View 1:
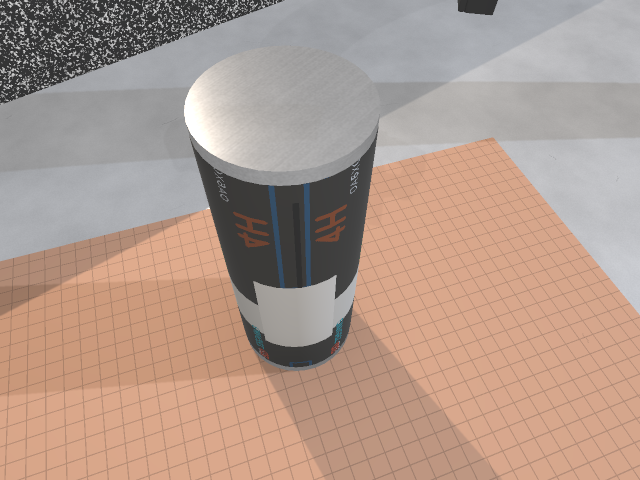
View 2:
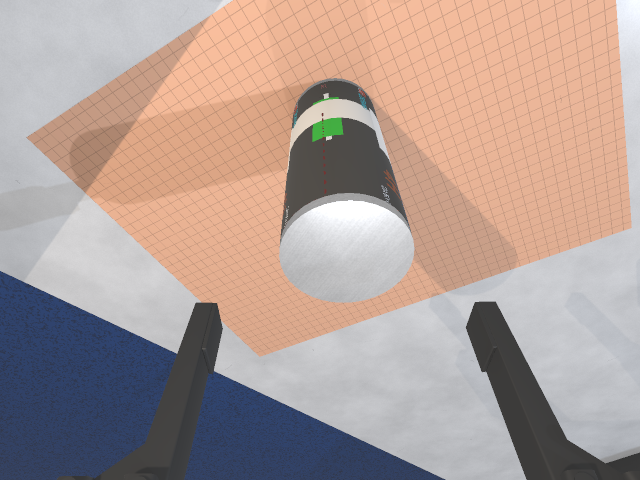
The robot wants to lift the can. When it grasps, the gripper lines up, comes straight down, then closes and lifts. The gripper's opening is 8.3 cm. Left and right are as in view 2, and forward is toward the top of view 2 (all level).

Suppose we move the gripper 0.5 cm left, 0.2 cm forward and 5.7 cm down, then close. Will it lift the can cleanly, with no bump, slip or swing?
Yes

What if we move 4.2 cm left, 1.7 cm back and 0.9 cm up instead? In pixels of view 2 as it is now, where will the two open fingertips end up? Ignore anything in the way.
(99, 370) and (344, 368)

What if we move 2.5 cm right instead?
(294, 315) and (543, 314)

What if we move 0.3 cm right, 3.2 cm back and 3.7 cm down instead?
(252, 298) and (435, 298)

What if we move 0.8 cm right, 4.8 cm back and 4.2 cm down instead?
(267, 312) and (438, 312)
